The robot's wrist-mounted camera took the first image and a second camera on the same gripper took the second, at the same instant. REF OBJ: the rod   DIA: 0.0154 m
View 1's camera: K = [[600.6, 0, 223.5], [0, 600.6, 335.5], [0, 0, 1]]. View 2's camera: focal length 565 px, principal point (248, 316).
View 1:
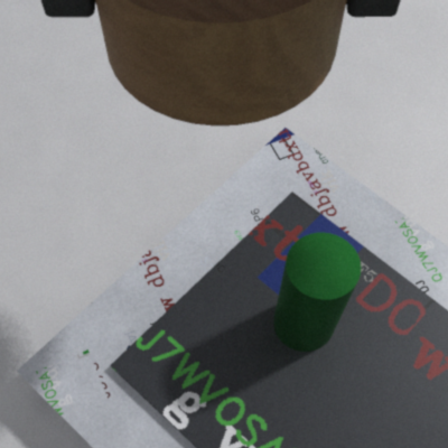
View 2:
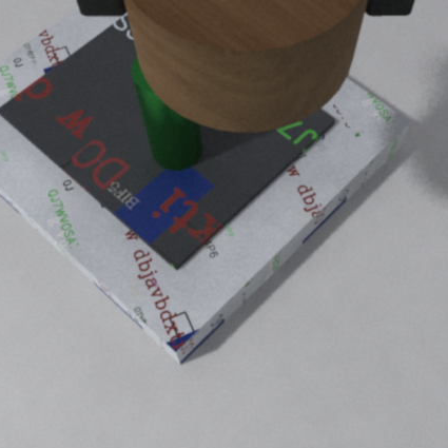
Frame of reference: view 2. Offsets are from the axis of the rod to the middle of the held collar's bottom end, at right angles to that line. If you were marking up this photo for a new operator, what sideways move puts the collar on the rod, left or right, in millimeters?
Left, 18 mm
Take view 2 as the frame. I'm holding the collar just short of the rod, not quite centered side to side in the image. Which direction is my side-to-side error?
Rightward.
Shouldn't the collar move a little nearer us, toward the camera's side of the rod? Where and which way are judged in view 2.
No
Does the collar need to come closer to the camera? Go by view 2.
No.
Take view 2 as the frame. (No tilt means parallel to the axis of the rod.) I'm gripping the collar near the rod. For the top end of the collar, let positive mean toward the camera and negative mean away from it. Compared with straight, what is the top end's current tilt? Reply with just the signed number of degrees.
3
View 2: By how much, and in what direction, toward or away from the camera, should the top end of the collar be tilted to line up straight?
3° away from the camera
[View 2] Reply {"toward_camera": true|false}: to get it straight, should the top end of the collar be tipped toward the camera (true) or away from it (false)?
{"toward_camera": false}
